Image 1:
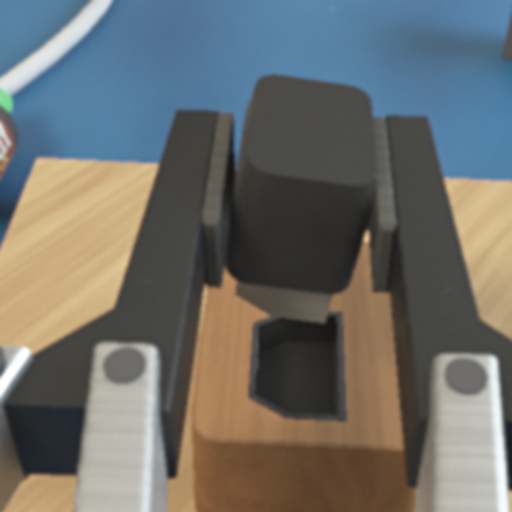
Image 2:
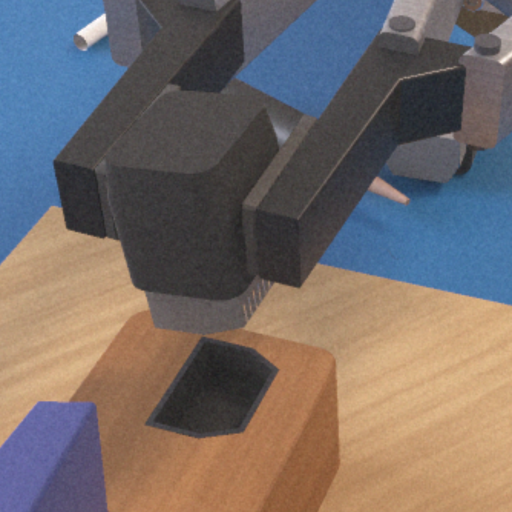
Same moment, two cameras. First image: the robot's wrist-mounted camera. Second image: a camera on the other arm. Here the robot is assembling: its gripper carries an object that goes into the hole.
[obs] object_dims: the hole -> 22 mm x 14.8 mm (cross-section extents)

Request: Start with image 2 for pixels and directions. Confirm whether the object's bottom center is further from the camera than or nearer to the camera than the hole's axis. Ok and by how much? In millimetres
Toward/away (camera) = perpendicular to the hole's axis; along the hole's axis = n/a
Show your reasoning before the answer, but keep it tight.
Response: Image 2: bottom at [223, 294], hole at [217, 389]
Image 1: bottom at [281, 265], hole at [297, 361]
Let g be the gap along the axis, d the offset away from image 2's camera, and s the offset to the right in image 2
s ≈ 3.1 mm
In image 2 it looks 15.2 mm out along the axis: 0.72 g + 0.69 d - 0.01 s = 15.2
In image 1 it looks 14.9 mm out along the axis: 0.62 g - 0.67 d - 0.41 s = 14.9
Solving: g = 23.5 mm, d = -2.4 mm
=> nearer, 2.4 mm
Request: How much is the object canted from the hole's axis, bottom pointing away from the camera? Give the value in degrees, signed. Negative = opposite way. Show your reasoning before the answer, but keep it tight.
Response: Bottom at [223, 294]
20 mm back along its center line: [199, 188]
If it were straight, that would be at [211, 193]
The difference has a component of 6.4 px further from the camera
At about 3.84 px/mm, that's 6.4 / 3.84 = 1.7 mm
Its top leans asin(1.7 / 20) = 5° that way, so its bottom points nearer to the camera
=> -5
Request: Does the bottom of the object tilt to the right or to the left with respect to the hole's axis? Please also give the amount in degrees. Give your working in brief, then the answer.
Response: Bottom at [223, 294]
20 mm back along its center line: [199, 188]
If it were straight, that would be at [211, 193]
The difference has a component of 10.9 px to the left
At about 6.6 px/mm, that's 10.9 / 6.6 = 1.7 mm
Its top leans asin(1.7 / 20) = 5° that way, so its bottom points to the right
=> right, 5°
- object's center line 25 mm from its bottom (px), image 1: [307, 152]
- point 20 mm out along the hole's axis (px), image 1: [303, 284]
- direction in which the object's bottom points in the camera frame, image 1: [-0.16, 0.76, 0.63]
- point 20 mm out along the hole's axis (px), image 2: [205, 303]
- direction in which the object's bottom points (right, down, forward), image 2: [0.08, 0.73, 0.68]
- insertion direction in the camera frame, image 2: [-0.01, 0.68, 0.73]
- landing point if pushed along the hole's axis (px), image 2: [236, 397]
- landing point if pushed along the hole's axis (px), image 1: [276, 356]
